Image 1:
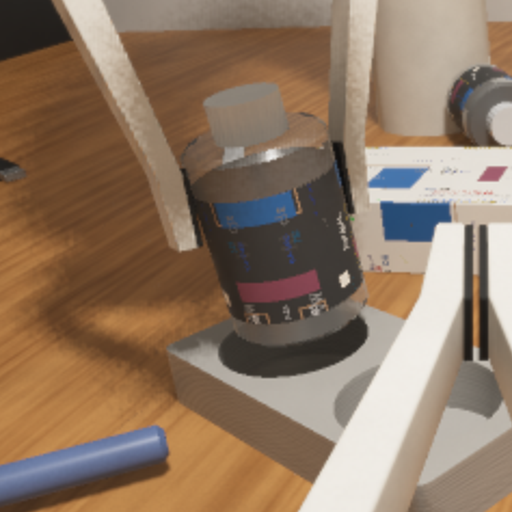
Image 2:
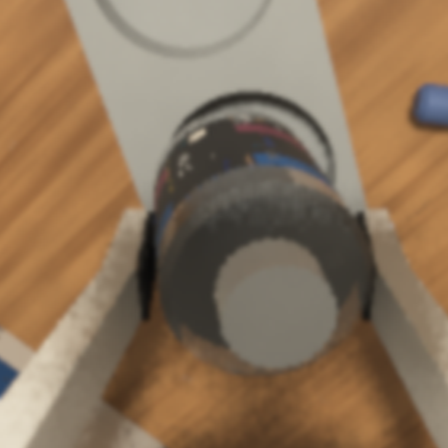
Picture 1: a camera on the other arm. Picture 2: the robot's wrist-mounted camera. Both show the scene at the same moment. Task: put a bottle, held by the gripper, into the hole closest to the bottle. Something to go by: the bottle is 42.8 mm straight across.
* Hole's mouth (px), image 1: (294,340)
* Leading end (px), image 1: (303,313)
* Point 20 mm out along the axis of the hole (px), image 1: (284,282)
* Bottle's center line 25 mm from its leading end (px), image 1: (282,242)
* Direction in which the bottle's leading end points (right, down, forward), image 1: [0.16, 0.88, 0.45]
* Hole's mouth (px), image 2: (249,177)
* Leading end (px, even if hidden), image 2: (234,187)
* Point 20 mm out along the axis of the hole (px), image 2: (252,203)
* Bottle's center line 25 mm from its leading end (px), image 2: (246,222)
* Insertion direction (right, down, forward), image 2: [-0.04, -0.41, 0.91]
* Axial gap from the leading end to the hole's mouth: 7.9 mm
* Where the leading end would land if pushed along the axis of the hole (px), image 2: (233,177)
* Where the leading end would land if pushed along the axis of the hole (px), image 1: (306,335)
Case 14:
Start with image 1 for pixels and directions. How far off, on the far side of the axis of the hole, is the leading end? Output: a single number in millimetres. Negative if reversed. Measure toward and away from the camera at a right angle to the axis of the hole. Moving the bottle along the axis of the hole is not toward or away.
1.3
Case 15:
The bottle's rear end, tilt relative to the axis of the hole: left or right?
Left
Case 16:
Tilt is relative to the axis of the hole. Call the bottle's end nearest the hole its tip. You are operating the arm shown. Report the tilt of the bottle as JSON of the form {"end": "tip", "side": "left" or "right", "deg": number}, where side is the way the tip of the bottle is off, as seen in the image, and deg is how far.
{"end": "tip", "side": "right", "deg": 6}
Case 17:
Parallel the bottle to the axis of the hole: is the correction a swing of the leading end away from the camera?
No
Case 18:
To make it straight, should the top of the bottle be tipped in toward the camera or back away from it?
It should be tipped 2 degrees back away from the camera.
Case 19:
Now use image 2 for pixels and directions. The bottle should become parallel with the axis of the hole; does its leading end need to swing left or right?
Right
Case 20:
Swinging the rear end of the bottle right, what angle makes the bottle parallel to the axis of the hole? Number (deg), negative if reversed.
-6
